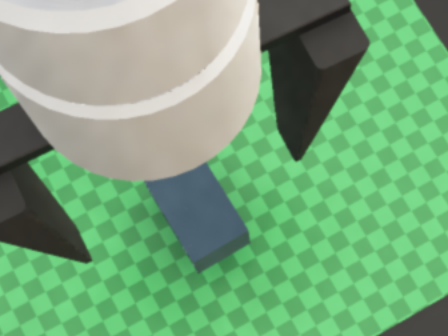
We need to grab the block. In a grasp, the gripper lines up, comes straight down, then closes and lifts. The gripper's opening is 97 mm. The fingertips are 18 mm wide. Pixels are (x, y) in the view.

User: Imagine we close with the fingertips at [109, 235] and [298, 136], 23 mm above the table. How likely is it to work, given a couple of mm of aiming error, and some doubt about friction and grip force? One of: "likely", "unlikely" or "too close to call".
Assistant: too close to call
